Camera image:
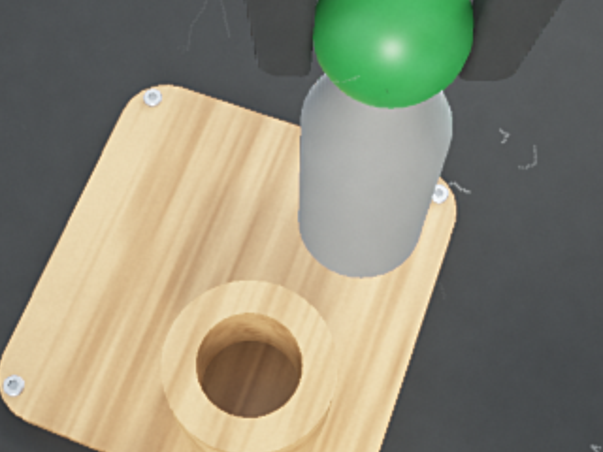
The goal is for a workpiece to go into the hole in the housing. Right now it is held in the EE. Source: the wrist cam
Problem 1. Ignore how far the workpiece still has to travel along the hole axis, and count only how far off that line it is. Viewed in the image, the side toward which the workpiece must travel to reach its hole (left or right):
Left

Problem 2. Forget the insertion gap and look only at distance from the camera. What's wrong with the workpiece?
Too far from the camera.

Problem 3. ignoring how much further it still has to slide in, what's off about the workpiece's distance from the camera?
it's too far
